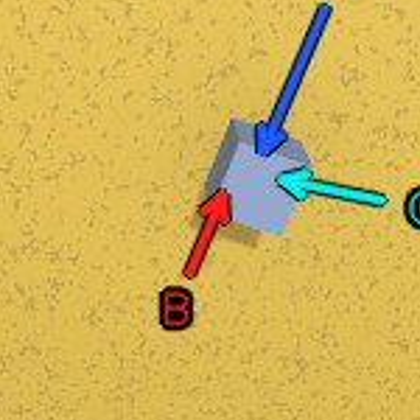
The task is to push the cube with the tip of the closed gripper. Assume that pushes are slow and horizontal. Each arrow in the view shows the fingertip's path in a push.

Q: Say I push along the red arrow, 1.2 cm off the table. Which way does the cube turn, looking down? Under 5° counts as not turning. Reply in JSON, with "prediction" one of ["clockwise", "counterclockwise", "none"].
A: {"prediction": "clockwise"}

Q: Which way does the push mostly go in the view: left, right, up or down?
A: up

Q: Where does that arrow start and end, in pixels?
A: From (189, 273) to (222, 195)
